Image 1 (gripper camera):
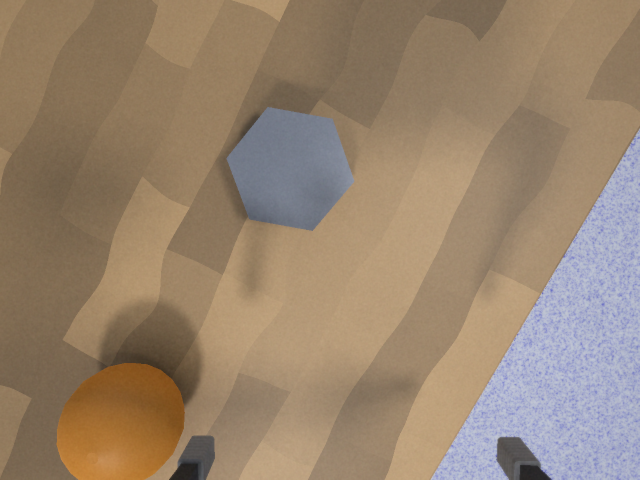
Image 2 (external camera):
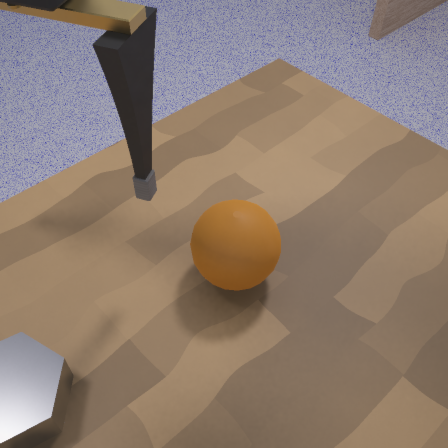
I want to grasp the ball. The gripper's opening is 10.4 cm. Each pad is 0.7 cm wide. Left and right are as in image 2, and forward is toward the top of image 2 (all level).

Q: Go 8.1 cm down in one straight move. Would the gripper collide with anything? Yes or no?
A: Yes
